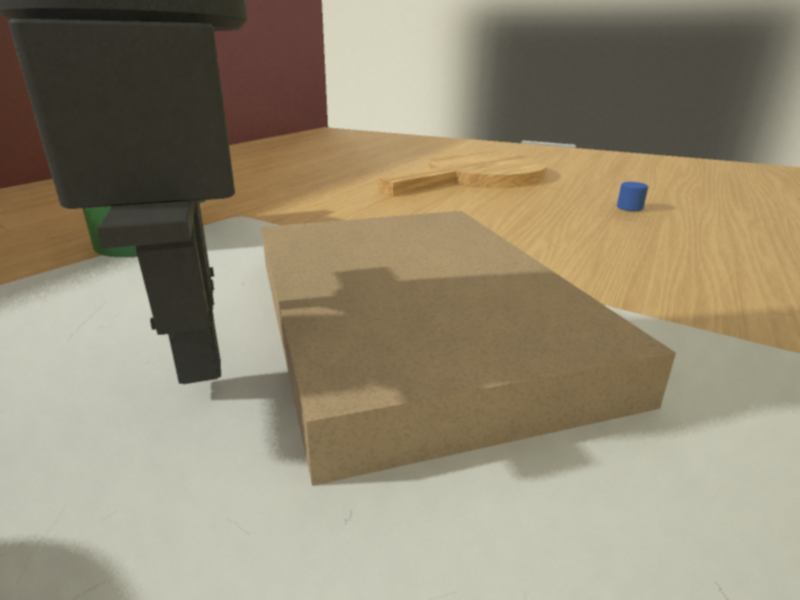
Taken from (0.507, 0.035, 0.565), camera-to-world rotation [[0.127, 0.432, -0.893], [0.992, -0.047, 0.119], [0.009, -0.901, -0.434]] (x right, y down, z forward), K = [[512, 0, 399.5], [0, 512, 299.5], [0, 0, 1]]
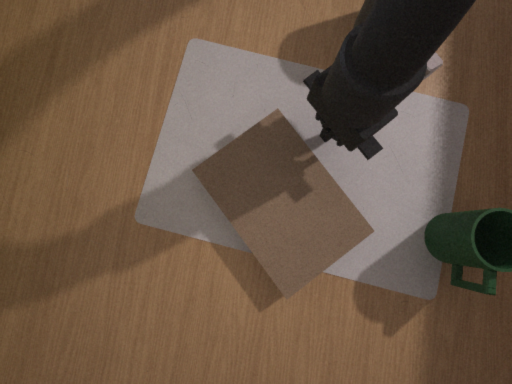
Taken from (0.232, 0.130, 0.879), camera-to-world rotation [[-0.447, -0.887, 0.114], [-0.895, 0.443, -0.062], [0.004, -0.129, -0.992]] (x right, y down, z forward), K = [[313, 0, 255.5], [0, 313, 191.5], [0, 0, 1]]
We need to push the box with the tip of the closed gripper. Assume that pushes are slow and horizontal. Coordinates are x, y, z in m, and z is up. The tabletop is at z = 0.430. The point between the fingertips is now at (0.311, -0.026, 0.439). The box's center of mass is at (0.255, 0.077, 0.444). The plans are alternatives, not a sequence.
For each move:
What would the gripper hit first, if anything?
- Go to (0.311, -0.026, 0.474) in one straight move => Nothing
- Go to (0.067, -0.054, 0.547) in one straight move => Nothing
